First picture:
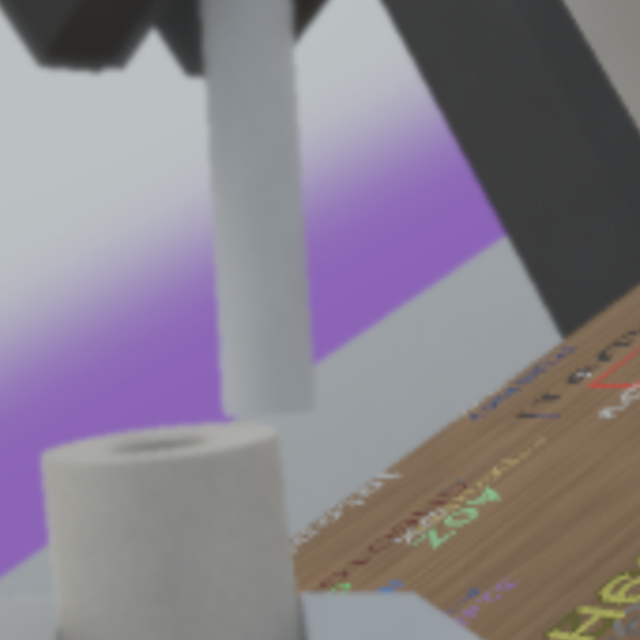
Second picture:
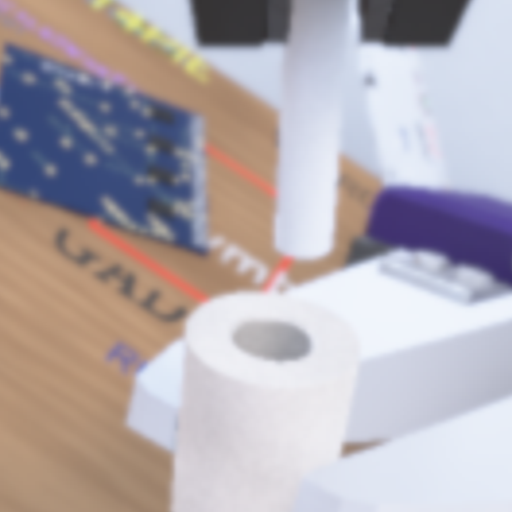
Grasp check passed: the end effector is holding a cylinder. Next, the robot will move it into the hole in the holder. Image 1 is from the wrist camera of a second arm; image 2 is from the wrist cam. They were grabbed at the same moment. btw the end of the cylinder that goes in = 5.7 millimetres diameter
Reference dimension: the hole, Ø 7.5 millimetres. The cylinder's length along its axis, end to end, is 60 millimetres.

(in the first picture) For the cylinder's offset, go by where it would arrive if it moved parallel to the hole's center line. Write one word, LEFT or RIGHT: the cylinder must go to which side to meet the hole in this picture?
LEFT
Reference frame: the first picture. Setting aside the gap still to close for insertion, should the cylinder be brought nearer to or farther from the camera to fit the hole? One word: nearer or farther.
farther
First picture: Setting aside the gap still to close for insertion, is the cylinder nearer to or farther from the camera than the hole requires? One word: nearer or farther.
nearer
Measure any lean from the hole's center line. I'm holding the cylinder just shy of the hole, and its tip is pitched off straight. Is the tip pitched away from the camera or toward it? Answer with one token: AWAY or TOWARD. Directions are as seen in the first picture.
TOWARD
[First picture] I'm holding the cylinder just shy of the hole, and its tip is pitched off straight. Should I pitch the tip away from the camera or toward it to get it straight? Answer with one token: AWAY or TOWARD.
AWAY
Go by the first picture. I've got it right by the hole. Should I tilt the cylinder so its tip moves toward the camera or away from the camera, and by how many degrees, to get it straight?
Tip away from the camera, 4°
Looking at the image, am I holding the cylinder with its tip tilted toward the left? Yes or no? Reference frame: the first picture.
Yes
